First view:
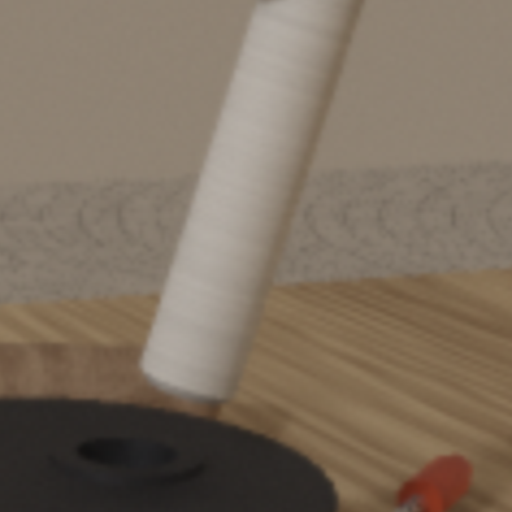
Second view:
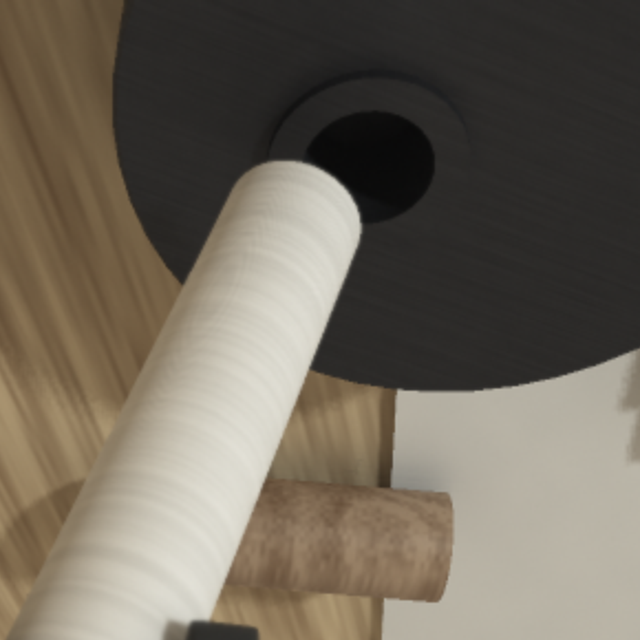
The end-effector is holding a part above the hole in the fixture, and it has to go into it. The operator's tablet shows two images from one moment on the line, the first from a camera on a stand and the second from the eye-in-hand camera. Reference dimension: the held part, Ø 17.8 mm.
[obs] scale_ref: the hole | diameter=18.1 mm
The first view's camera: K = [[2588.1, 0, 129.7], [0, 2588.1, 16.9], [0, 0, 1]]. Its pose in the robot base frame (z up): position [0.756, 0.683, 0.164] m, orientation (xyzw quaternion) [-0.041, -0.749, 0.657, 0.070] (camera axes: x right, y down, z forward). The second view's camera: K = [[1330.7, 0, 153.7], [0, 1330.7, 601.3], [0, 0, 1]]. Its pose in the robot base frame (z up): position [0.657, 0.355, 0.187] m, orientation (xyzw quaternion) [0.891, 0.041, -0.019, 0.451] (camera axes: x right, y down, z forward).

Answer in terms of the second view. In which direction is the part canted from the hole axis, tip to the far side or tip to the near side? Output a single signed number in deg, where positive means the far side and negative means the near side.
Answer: 2

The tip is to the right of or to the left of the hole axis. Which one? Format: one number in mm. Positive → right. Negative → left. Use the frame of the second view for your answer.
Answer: -9

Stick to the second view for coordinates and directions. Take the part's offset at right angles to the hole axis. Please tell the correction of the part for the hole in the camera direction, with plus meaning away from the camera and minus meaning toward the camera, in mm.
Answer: +2 mm

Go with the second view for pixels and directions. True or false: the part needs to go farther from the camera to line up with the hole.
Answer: True
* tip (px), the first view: (184, 390)
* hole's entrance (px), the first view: (127, 452)
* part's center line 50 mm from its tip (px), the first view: (271, 122)
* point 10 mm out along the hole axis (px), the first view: (129, 397)
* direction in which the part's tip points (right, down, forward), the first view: [-0.30, 0.95, 0.07]
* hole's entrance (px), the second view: (367, 169)
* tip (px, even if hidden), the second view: (297, 212)
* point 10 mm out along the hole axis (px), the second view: (369, 215)
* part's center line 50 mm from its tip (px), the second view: (176, 482)
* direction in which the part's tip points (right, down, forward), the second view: [0.33, -0.76, 0.57]
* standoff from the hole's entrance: 12 mm
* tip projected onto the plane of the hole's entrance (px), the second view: (297, 159)
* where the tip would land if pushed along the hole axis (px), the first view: (181, 453)

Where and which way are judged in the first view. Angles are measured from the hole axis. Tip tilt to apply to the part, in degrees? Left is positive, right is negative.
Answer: -15°

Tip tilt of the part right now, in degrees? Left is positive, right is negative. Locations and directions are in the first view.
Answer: +15°
